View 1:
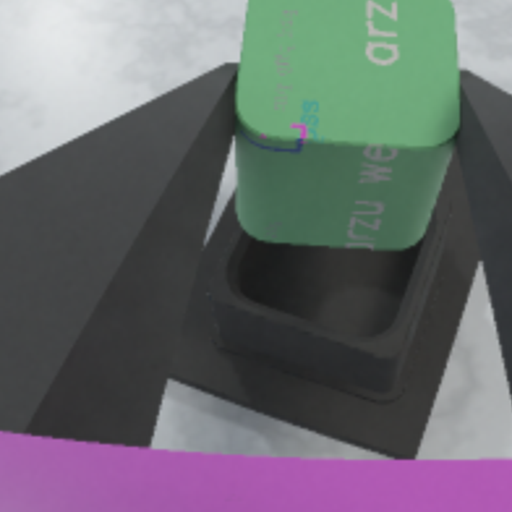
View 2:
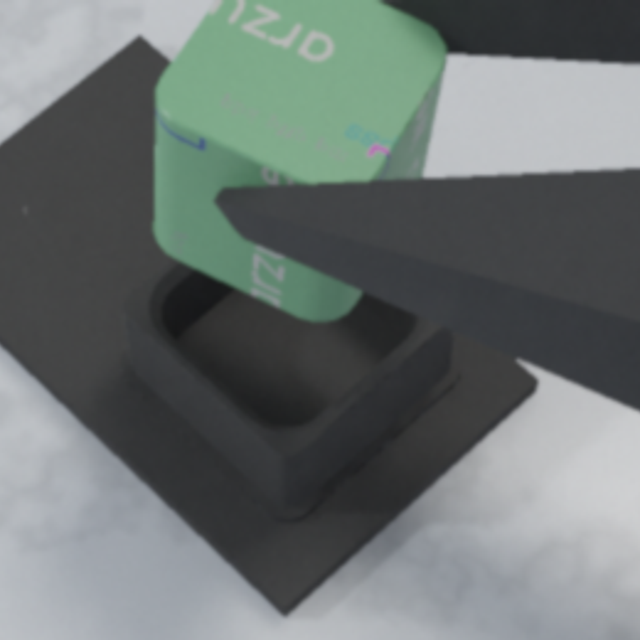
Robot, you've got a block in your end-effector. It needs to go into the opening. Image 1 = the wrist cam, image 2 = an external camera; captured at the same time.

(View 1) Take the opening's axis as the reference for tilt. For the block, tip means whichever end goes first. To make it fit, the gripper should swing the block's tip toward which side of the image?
Right
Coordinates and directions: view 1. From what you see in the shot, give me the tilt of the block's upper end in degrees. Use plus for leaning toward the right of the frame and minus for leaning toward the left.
4°
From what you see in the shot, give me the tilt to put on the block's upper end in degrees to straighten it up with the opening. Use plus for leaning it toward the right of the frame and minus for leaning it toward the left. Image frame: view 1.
-4°
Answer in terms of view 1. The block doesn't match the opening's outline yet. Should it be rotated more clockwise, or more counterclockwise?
It should be rotated more clockwise.
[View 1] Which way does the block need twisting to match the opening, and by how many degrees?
Clockwise, 18°
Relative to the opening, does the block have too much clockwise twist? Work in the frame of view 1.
No.
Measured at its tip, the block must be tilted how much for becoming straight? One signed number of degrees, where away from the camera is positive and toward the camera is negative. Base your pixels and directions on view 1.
-3°
